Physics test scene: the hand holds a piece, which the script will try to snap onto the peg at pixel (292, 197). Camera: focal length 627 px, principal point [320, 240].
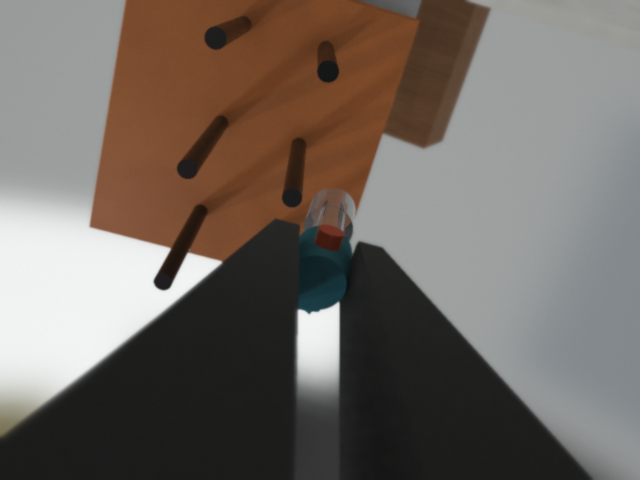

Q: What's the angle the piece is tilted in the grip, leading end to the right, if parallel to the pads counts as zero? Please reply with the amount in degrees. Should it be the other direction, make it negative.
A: 5.2
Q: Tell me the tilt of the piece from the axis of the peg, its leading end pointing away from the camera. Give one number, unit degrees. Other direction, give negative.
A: 1.1
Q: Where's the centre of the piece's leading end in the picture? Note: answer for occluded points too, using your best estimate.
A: [332, 209]
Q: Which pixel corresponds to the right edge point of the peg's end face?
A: [302, 198]
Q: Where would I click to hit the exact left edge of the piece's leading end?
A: [310, 207]
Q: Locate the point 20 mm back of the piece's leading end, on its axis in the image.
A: [326, 236]
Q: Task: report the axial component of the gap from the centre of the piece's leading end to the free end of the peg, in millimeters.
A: 8.2
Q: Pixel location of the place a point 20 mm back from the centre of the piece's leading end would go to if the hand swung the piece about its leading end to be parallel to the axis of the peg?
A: [334, 238]
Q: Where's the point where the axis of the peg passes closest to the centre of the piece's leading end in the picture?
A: [290, 207]
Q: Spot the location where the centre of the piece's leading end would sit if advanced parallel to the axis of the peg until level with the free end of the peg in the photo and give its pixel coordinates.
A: [332, 199]
